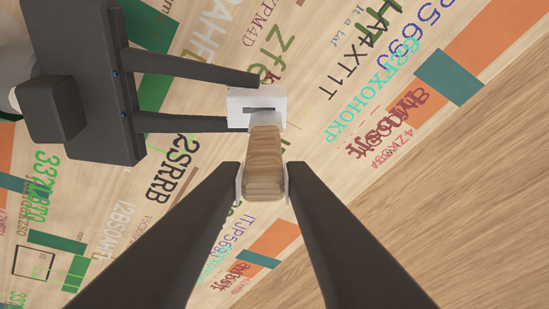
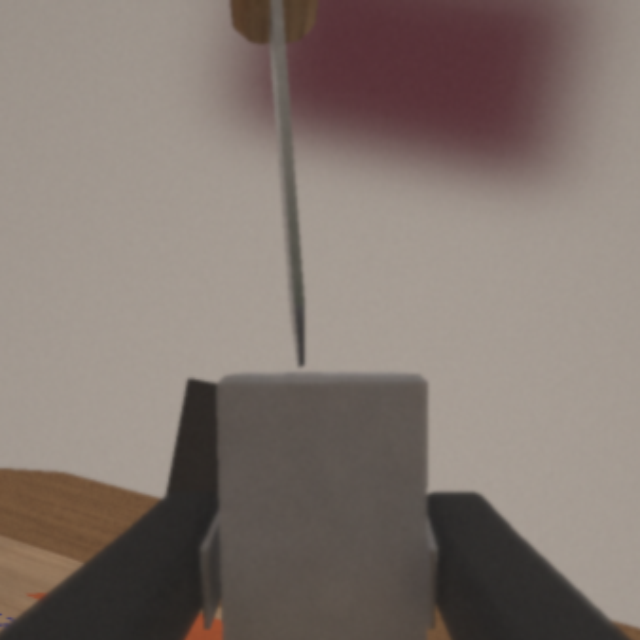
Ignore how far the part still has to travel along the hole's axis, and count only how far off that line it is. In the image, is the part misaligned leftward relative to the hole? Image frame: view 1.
No
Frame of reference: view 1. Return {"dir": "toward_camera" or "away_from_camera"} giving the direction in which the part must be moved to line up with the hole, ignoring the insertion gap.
{"dir": "away_from_camera"}
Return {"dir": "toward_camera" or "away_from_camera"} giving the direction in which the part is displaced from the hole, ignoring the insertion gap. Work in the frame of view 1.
{"dir": "toward_camera"}
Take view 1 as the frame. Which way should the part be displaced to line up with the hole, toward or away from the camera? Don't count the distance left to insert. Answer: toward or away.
away
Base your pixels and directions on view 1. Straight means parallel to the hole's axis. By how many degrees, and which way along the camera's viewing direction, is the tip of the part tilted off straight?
4° away from the camera
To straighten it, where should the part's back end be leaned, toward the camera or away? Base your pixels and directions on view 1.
It should be leaned away from the camera.
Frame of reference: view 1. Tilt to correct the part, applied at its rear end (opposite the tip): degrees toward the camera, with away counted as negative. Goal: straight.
-4°
